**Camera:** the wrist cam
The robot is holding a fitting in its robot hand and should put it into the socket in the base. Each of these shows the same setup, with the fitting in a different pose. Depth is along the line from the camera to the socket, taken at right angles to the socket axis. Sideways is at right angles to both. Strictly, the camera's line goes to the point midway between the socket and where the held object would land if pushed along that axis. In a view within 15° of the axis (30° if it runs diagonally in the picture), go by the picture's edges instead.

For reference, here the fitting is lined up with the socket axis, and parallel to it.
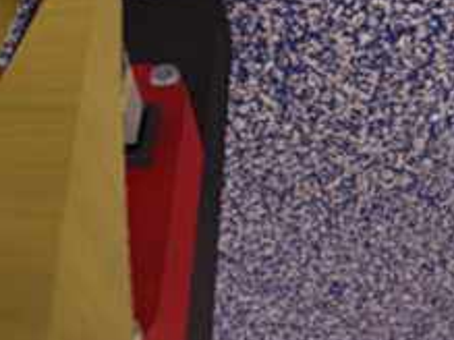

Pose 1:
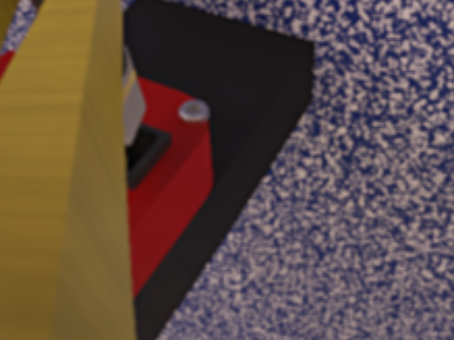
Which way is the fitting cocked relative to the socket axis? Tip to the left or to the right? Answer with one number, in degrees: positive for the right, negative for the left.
7.1

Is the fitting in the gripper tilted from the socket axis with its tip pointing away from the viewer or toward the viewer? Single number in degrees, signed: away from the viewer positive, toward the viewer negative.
1.0

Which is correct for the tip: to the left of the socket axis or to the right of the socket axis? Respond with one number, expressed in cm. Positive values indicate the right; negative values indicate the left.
-0.03

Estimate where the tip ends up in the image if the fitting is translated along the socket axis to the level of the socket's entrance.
[127, 154]
